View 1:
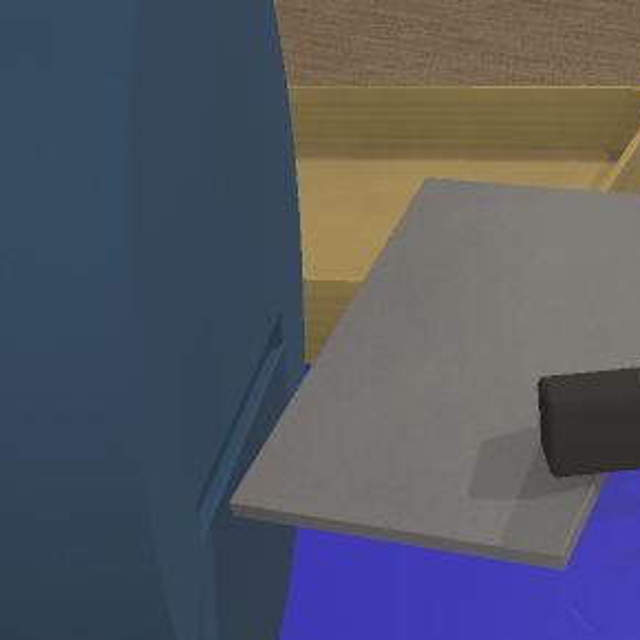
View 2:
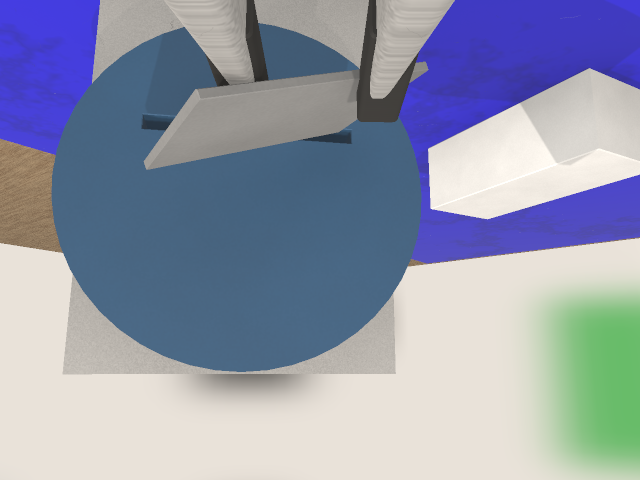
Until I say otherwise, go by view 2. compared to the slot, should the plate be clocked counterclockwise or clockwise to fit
clockwise
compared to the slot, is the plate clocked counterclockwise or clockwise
counterclockwise
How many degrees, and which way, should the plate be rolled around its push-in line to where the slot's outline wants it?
22° clockwise.
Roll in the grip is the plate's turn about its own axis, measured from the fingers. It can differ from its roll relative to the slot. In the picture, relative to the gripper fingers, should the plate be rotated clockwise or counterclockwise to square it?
It should be rotated clockwise.
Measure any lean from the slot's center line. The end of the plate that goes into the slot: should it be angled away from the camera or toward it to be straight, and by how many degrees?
Away from the camera, 3°
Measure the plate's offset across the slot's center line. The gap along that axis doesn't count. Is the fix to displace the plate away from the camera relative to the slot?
Yes
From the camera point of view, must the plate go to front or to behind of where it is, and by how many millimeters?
To behind, 10.0 mm
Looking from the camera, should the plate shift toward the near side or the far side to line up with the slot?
Far side
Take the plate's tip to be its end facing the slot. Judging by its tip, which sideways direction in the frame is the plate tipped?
Left
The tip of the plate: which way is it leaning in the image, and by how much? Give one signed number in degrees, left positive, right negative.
20°
